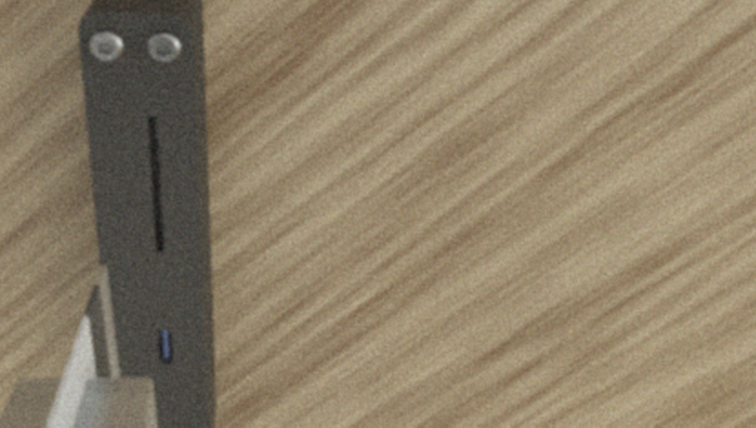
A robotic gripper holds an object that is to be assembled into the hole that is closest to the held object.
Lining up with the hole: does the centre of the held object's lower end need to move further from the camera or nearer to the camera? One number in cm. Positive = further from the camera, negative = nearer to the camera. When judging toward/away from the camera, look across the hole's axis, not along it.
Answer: -0.70
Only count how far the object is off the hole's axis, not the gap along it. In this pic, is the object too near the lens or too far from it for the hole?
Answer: Too far
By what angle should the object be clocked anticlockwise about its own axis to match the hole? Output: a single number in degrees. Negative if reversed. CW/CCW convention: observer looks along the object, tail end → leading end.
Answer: -2
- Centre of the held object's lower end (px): [112, 341]
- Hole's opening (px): [155, 188]
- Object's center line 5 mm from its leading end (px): [104, 366]
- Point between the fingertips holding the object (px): [89, 411]
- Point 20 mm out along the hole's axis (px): [132, 264]
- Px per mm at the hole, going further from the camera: 4.7
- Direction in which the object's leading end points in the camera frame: [0.00, -0.40, 0.92]
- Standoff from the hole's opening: 2.90 cm
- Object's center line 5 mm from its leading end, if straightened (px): [104, 366]
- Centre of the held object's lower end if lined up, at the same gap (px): [120, 305]
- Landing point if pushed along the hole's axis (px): [148, 220]
